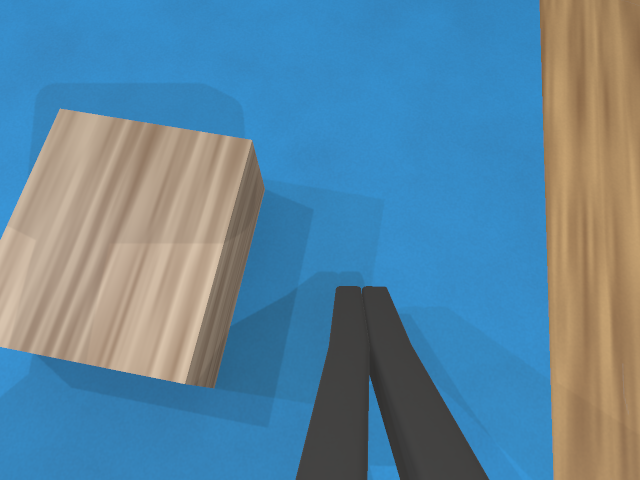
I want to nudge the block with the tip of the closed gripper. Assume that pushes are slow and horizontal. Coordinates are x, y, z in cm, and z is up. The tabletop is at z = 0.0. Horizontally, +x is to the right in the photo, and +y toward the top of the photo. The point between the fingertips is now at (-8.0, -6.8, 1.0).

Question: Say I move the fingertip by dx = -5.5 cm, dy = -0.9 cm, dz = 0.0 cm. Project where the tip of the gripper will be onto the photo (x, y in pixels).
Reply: (132, 337)

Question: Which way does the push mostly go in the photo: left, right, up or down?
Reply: left

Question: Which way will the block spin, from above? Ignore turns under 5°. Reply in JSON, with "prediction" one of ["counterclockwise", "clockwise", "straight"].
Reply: {"prediction": "clockwise"}

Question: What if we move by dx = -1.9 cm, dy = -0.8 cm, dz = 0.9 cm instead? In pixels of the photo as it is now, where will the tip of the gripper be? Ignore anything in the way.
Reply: (280, 328)
